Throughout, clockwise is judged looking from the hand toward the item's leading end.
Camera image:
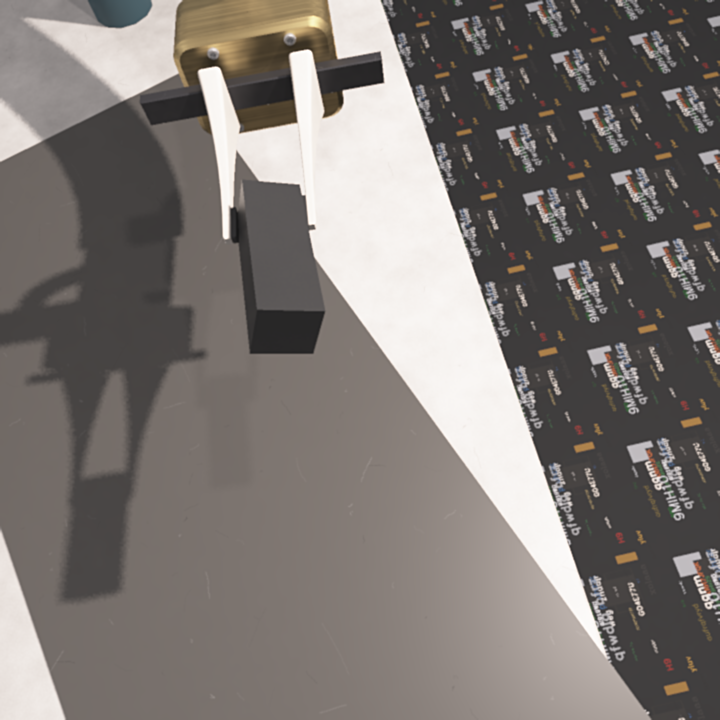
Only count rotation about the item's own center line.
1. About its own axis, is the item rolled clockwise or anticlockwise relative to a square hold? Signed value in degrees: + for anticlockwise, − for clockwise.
21.4
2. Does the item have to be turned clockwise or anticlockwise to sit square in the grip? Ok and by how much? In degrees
clockwise, 21.4°
